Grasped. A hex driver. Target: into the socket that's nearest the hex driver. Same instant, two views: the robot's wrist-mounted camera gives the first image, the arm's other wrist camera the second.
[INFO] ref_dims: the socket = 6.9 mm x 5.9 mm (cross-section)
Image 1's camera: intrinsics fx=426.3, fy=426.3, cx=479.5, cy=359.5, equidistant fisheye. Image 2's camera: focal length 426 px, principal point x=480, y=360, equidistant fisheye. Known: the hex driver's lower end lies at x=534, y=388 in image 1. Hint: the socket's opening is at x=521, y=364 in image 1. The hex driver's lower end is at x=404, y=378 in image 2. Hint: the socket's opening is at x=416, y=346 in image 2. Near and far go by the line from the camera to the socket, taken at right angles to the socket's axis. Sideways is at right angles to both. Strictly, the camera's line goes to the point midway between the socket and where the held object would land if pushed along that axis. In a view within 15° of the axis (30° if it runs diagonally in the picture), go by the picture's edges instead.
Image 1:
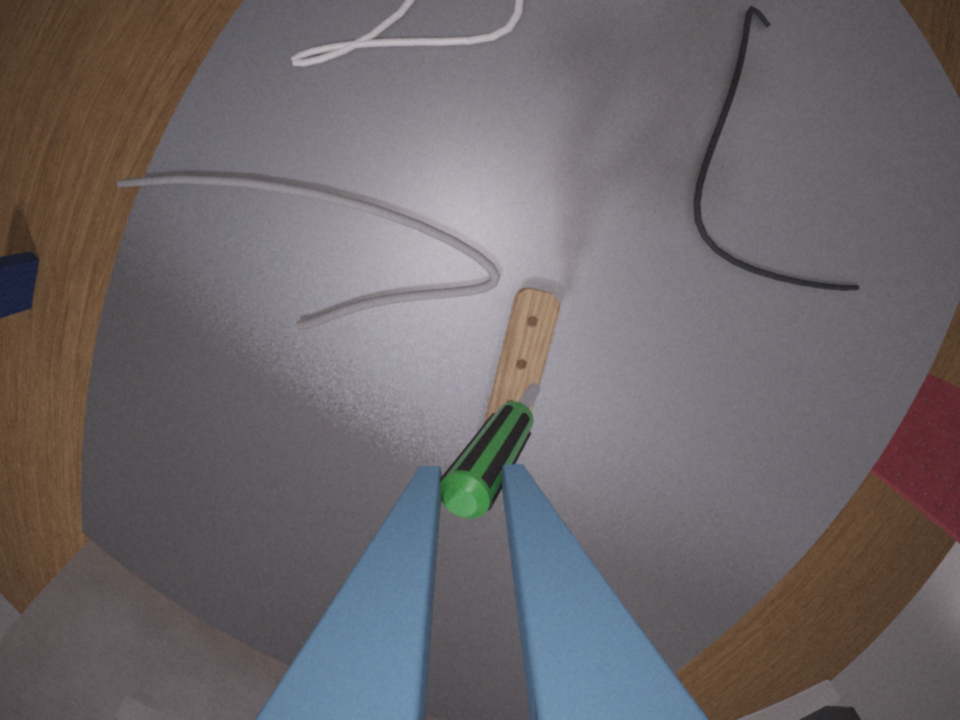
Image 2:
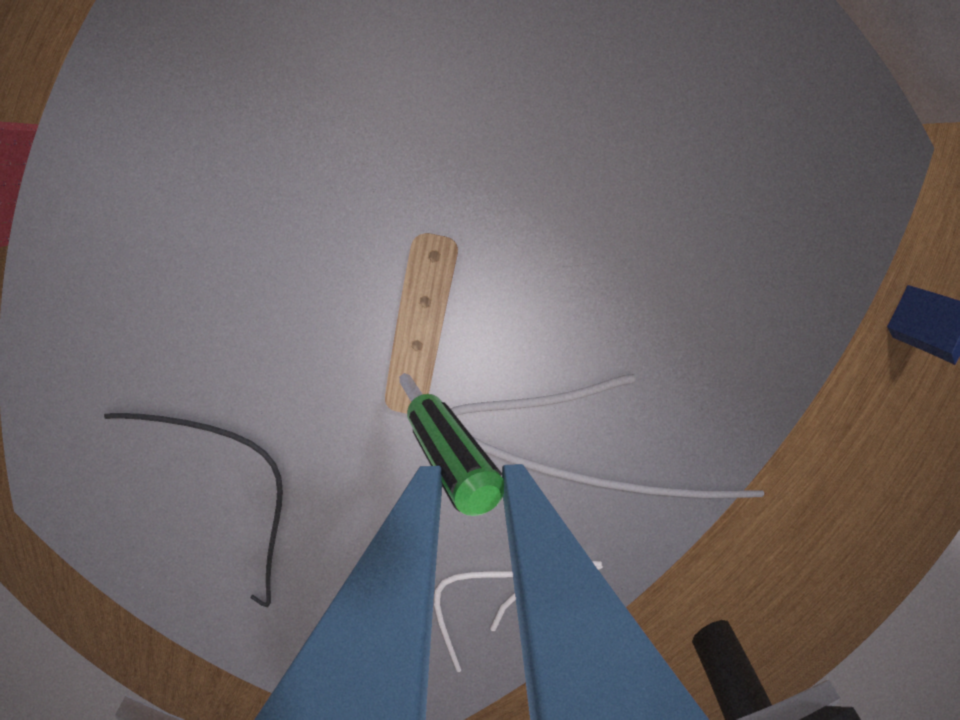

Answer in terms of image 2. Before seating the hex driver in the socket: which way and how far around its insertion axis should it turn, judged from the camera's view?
clockwise 13°
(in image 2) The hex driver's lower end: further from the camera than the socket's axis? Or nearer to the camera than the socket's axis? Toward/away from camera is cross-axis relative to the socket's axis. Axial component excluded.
Further
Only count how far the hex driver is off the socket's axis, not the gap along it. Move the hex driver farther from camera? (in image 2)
No
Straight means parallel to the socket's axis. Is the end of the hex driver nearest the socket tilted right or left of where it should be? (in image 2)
left
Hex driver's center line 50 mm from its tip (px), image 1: x=509, y=428
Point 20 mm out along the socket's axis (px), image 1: x=525, y=374
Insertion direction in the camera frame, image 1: [-0.03, -0.29, 0.96]
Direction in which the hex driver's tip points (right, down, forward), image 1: [0.32, -0.27, 0.91]
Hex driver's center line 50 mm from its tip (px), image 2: x=432, y=421
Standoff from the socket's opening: 48.8 mm
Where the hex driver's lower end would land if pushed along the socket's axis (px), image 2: x=415, y=350
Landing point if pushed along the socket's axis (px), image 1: x=522, y=360
